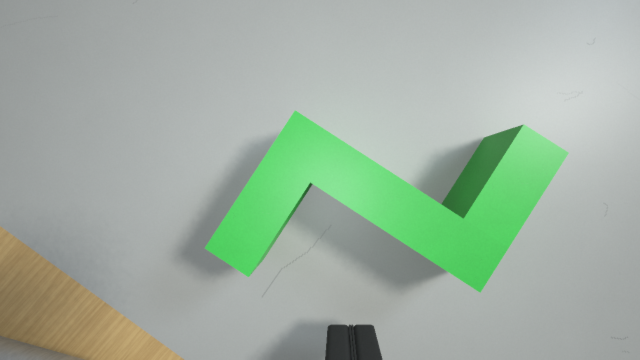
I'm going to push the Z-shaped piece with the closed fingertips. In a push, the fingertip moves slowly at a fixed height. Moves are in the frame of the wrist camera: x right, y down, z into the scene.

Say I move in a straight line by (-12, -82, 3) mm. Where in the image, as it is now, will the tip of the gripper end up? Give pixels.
(319, 132)

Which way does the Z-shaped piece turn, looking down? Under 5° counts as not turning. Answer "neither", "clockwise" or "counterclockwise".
clockwise

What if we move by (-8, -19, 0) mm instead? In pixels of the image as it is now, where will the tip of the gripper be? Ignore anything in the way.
(329, 288)

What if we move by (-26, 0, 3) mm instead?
(287, 331)

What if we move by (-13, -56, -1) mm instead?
(319, 195)

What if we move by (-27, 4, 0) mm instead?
(281, 345)
